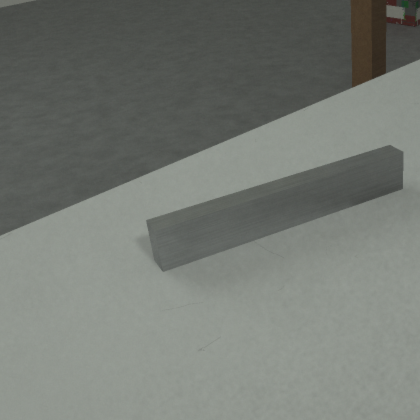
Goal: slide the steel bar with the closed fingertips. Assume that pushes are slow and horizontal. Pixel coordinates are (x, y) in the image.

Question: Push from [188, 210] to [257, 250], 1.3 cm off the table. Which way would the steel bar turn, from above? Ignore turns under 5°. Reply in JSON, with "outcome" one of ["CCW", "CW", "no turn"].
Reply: {"outcome": "CCW"}
